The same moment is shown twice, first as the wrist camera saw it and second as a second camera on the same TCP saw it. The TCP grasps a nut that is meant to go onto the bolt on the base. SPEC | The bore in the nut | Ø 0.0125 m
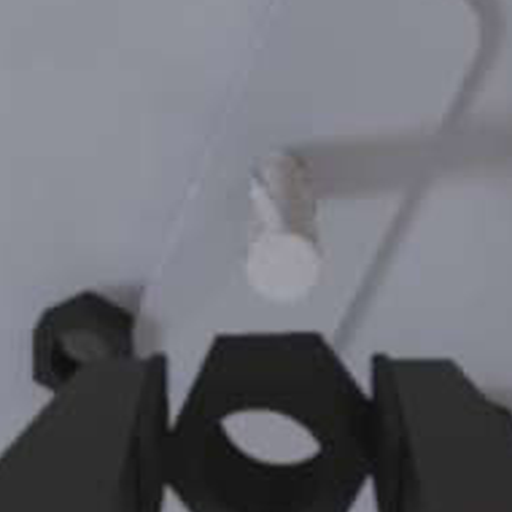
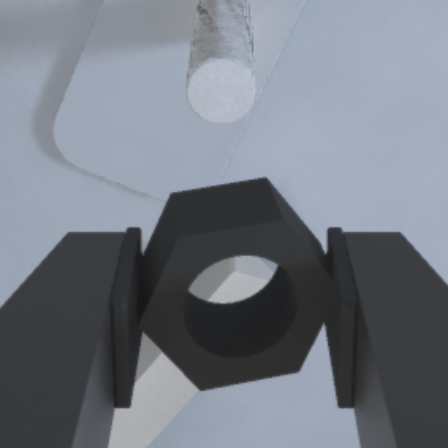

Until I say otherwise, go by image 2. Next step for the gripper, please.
Tilt the nut's rear end 8° left, pivoting on its leading end. Move the nut 1.6 mm left and 2.6 mm to the near side. Then push it straight on.
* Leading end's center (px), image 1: [276, 412]
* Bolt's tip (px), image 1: [284, 268]
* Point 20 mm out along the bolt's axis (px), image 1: [286, 326]
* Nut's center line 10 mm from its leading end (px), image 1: [262, 465]
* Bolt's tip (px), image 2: [220, 92]
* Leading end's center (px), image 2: [227, 256]
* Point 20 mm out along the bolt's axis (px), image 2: [218, 143]
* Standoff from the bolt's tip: 46.1 mm
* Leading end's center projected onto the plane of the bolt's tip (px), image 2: [229, 106]
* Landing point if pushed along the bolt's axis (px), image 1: [274, 252]
